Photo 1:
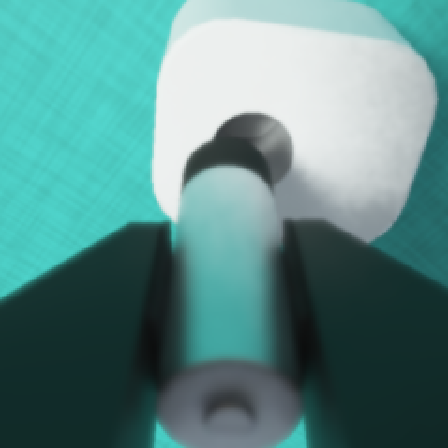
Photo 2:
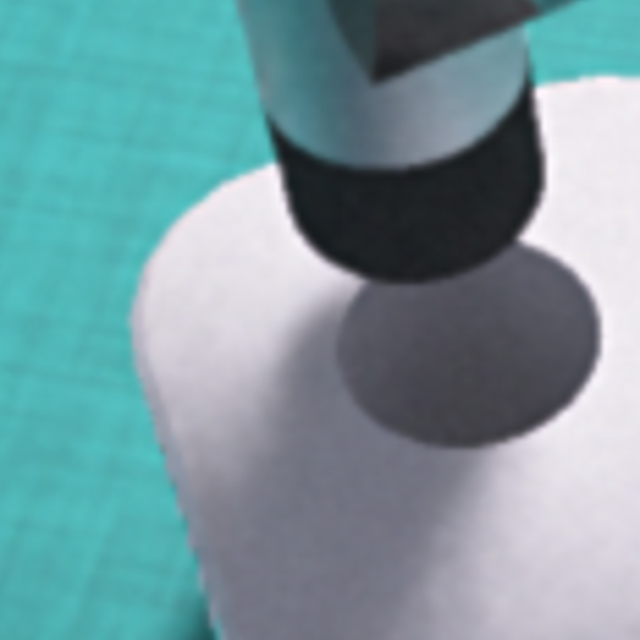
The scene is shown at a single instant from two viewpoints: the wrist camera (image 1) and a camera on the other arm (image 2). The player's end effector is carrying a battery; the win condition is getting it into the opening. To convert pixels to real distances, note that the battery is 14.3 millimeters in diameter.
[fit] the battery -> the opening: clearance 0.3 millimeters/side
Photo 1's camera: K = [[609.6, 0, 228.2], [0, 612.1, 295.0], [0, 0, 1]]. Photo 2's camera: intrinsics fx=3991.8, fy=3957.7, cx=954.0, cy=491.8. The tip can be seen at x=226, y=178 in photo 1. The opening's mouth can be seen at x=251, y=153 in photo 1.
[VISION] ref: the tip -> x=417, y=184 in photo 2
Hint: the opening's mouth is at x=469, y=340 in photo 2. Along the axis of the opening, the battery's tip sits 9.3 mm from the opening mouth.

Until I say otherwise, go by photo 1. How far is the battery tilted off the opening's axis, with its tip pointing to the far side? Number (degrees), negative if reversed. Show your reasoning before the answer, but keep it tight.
Tip at x=226, y=178
50 mm back along its center line: x=229, y=414
If it were straight, that would be at x=230, y=410
The difference has a component of 4.2 px to the far side
At about 7.15 px/mm, that's 4.2 / 7.15 = 0.6 mm
Its tail end leans asin(0.6 / 50) = 1° that way, so its tip points to the near side
=> -1
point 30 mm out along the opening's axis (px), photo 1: x=260, y=246
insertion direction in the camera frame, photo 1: [-0.01, -0.60, 0.80]
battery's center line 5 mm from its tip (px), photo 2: x=405, y=127
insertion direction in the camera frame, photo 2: [0.00, 0.56, 0.83]
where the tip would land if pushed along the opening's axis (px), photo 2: x=435, y=285
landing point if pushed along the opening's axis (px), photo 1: x=225, y=154
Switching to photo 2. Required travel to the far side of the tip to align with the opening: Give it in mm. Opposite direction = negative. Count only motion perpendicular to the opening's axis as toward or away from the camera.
-4.2
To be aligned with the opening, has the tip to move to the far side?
no
